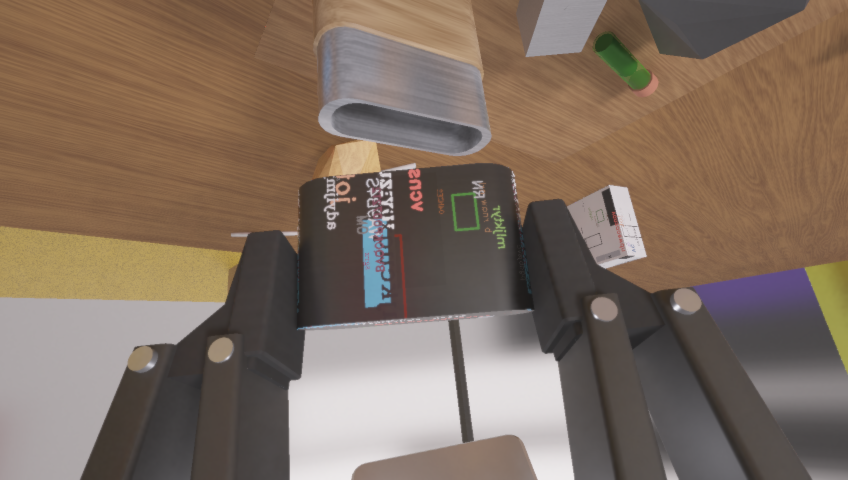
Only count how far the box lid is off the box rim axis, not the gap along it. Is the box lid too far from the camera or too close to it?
Too far from the camera, by 1.0 mm.
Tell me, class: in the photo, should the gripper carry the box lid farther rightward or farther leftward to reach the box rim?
It should carry it farther rightward.
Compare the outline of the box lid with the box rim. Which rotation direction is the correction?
Clockwise
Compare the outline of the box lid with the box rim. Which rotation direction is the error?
Counterclockwise
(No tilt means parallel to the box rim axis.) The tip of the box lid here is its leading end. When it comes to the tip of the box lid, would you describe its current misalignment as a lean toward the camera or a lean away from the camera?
Toward
